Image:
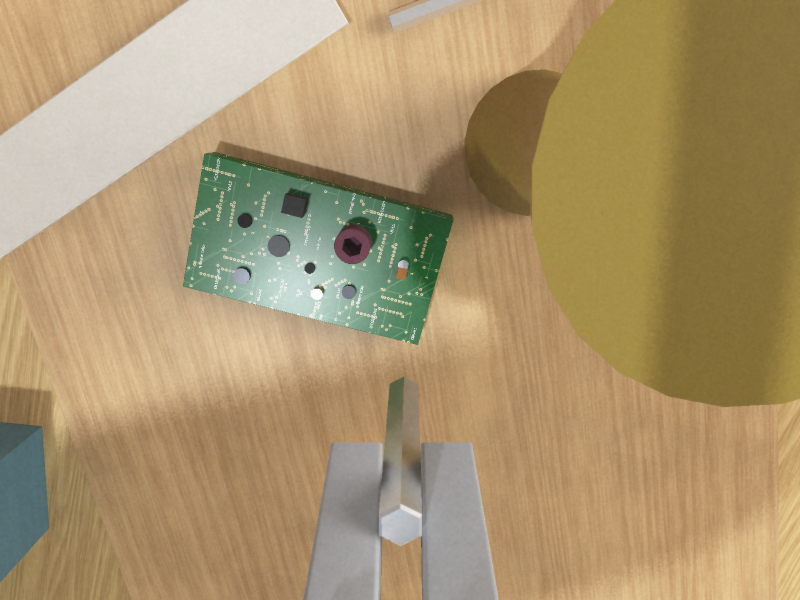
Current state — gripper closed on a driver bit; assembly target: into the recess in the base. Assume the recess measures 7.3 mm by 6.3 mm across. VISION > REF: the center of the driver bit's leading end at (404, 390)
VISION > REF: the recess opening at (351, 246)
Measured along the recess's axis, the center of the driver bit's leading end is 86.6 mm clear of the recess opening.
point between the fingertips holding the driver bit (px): (401, 458)
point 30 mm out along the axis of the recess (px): (342, 266)
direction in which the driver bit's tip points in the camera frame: [0.01, -0.28, 0.96]
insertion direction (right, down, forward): [0.01, -0.28, 0.96]
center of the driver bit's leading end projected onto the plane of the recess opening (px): (406, 284)

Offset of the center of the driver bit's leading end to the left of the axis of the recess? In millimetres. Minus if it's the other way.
-19

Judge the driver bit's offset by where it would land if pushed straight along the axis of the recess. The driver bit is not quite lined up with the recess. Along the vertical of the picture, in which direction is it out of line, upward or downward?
Downward

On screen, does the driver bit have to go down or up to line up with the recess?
Up

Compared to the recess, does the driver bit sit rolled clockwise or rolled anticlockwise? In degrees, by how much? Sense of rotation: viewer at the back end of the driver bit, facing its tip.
anticlockwise, 15°

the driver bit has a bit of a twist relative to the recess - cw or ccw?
ccw
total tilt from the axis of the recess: 0°
